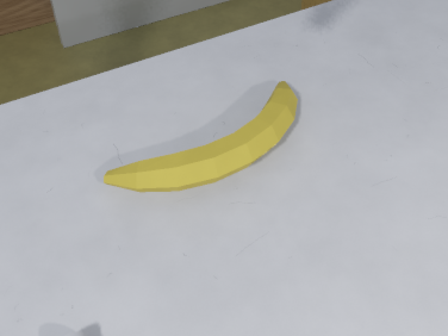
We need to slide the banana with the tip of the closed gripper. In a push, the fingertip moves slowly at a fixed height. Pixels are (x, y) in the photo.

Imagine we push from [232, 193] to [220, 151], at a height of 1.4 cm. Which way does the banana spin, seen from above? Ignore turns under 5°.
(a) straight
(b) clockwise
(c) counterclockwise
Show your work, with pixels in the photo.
In the photo, it goes mostly up.
The center of mass is at [230, 143].
The push's line passes left of the center of mass.
Pushing up, left of the center of mass, turns it clockwise.
Answer: b
